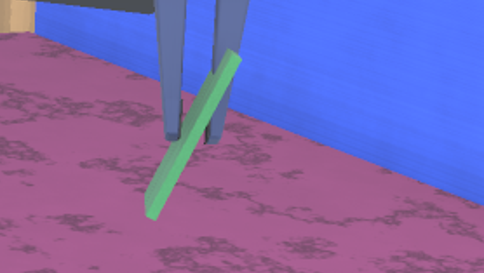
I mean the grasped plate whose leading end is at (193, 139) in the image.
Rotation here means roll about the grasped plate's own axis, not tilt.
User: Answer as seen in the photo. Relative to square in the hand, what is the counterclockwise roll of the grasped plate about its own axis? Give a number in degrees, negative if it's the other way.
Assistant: -24
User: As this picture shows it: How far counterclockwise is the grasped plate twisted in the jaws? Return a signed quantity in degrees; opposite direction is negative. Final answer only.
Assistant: -24
